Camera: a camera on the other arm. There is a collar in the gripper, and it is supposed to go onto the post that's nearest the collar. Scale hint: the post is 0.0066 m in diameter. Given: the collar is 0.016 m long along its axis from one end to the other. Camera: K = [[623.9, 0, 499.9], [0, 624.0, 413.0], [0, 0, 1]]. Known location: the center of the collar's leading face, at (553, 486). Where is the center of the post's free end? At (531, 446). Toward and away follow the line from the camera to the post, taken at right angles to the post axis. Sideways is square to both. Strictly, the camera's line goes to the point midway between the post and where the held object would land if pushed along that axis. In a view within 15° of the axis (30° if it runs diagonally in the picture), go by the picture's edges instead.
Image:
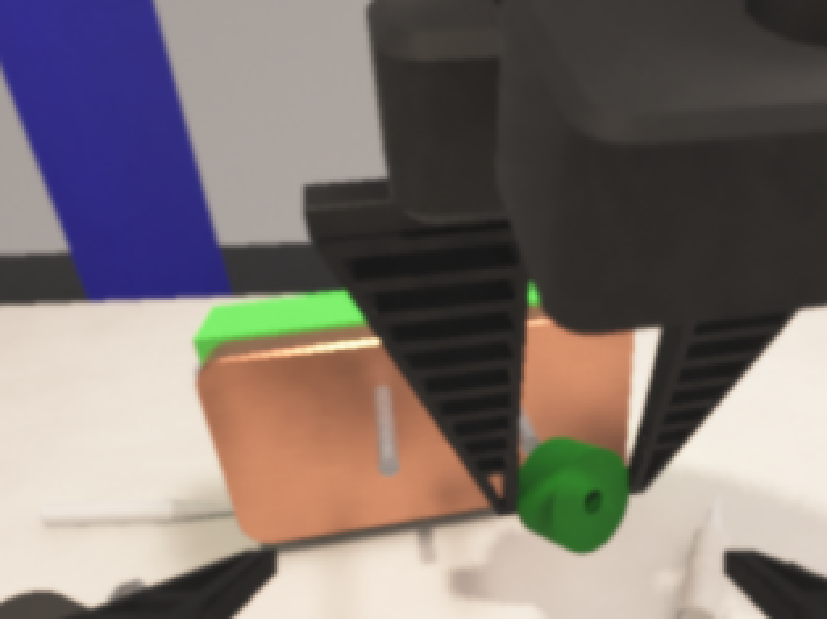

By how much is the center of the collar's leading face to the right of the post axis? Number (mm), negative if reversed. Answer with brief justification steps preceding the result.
Leading end at (553, 486), post at (531, 446)
Gap along the axis ≈ 22.1 mm
Pushed straight on, it lands at (534, 446)
Its miss has a component of 2.0 px right
Scale that way ≈ 3.13 px/mm
Offset = 2.0 / 3.13 = 0.6 mm
Answer: +0.6
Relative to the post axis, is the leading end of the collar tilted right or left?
Left
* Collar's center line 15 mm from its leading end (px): (590, 500)
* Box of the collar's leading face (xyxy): [513, 436, 589, 535]
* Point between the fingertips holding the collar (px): (570, 499)
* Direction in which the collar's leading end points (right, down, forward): [-0.60, -0.17, 0.78]
